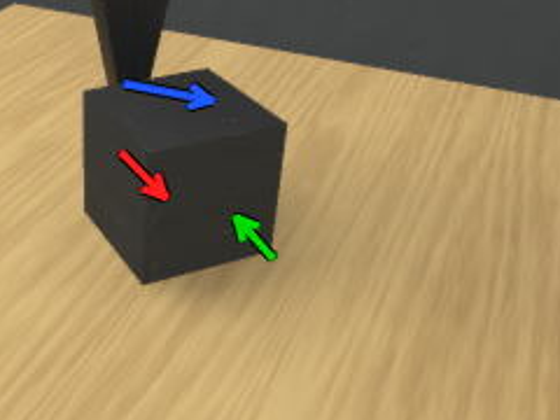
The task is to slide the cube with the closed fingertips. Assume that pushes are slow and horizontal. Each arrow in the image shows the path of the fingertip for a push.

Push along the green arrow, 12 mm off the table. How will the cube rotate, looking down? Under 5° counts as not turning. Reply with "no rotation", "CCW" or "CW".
CCW
